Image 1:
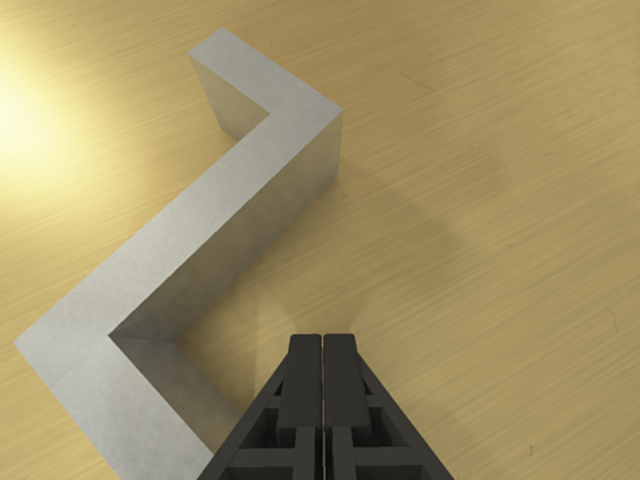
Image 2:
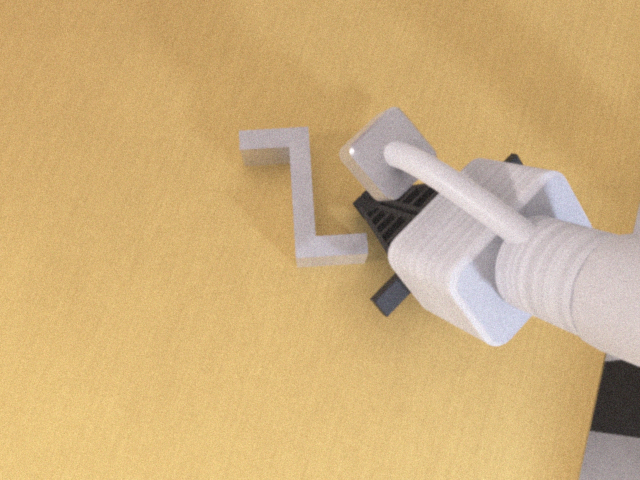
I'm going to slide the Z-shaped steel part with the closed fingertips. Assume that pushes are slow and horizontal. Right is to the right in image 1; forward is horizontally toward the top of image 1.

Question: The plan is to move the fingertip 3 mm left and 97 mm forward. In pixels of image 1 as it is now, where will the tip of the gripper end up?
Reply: [315, 76]

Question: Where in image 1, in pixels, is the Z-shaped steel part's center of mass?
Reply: [219, 235]

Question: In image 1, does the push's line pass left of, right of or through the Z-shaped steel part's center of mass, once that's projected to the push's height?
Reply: Right of it

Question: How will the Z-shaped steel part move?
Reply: It slides, and turns counterclockwise by about 20° (seen from above).
